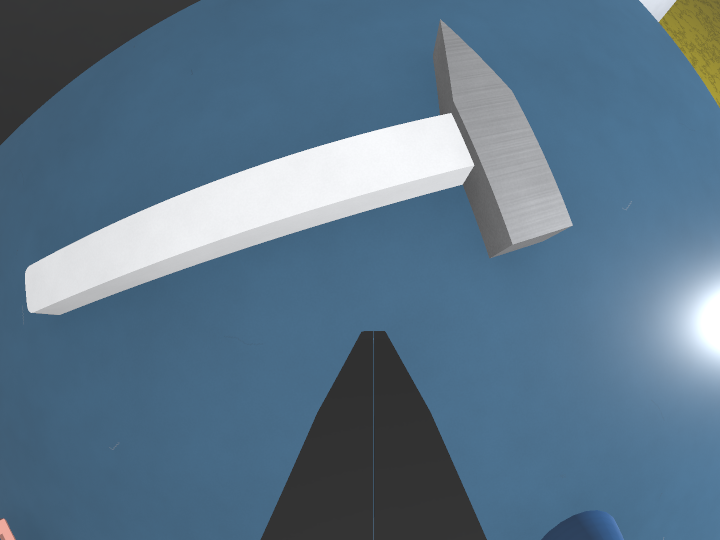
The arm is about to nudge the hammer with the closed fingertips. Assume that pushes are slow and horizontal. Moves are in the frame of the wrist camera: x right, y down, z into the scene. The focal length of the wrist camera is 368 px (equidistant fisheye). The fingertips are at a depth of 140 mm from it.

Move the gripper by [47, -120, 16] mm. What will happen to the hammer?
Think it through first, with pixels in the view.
The push goes from [373, 334] to [466, 73].
In the view, it goes mostly up.
The center of mass is at [459, 153].
The push's line passes left of the center of mass.
Pushing up, left of the center of mass, turns it clockwise.
Answer: It slides, and turns clockwise by about 40° (seen from above).
